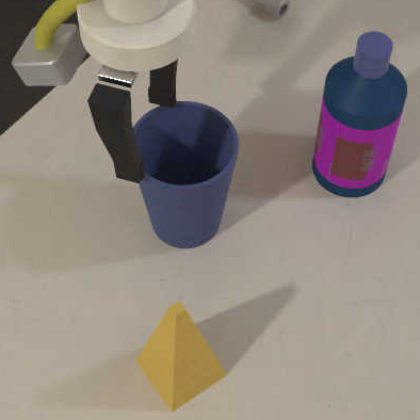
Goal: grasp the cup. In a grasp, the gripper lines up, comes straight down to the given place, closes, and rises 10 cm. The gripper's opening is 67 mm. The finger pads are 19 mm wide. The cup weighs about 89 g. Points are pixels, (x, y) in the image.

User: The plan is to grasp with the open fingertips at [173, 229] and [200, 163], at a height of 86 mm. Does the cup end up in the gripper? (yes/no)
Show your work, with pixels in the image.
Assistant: Way in: clear.
The fingers overlap it by 24 mm from their tips.
Width at the pads: 11 mm
Once gripped, the pads press on it about 10° from head-on.
Weight: about 89 g
Center of mass: [184, 185], 40 mm horizontally from the middle of where it's gripped
The pads can hold that.
Answer: yes
